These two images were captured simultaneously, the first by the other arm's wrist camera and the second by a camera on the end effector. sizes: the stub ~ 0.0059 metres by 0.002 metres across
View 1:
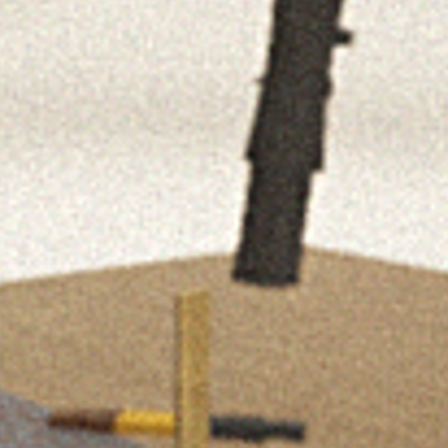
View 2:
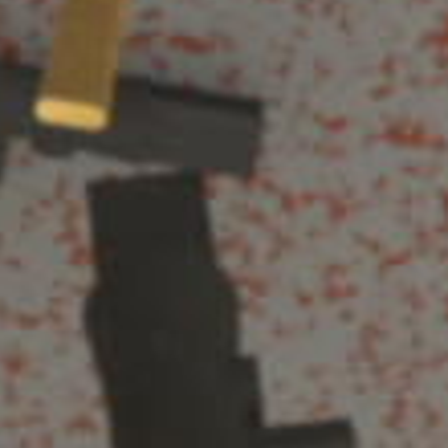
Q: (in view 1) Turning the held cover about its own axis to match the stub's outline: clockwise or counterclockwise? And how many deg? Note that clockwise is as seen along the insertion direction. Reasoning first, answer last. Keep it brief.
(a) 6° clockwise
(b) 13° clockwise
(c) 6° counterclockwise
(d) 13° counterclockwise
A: Across its leading end, its midline runs from (246, 281) to (283, 288)
Matched to the stub, that would run from (249, 280) to (280, 288)
So it's rolled about 13° counterclockwise
Answer: b

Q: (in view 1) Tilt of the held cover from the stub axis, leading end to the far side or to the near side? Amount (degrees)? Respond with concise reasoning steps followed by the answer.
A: If it were straight, the held cover would be seen about 79° from end-on
It's seen about 84° from end-on
Its rear end leans 84 - 79 = 5° to the far side, so its leading end points to the near side
Answer: 5° to the near side

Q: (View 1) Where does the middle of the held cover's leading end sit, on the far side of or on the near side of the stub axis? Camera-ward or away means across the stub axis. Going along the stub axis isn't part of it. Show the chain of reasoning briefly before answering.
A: View 1: leading end at (264, 284), stub at (194, 291)
View 2: leading end at (146, 202), stub at (71, 114)
Let g be the gap along the axis, d the offset away from view 1's camera, and s the offset to the right in view 1
s ≈ 9.8 mm
In view 1 it looks 1.0 mm out along the axis: 0.98 g + 0.2 d - 0.01 s = 1.0
In view 2 it looks 5.8 mm out along the axis: 0.44 g - 0.66 d + 0.6 s = 5.8
Solving: g = 1.0 mm, d = 0.8 mm
Answer: far side

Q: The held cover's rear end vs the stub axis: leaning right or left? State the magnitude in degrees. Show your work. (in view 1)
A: Leading end at (264, 284)
30 mm back along its center line: (297, 74)
If it were straight, that would be at (270, 72)
The difference has a component of 27.6 px right
At about 7.12 px/mm, that's 27.6 / 7.12 = 3.9 mm
Its rear end leans asin(3.9 / 30) = 7° that way, so its leading end points left
Answer: 7° right

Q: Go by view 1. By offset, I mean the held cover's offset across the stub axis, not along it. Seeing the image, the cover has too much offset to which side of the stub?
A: The right

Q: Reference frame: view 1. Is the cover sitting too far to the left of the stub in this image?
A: No
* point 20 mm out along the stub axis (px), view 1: (197, 149)
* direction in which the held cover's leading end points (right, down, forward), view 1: [-0.15, 0.99, -0.02]
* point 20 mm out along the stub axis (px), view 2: (47, 230)
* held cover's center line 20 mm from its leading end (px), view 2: (165, 337)
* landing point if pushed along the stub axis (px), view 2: (147, 197)
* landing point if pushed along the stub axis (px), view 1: (264, 291)

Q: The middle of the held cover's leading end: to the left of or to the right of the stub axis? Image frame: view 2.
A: right

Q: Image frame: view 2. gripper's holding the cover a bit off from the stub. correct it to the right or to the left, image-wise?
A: to the left

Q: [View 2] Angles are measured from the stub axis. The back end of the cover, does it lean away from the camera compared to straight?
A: Yes

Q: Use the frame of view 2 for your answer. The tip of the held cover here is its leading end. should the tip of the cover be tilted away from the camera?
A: yes

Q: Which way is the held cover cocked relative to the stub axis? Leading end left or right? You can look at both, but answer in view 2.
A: left

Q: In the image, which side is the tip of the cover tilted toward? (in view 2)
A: Left
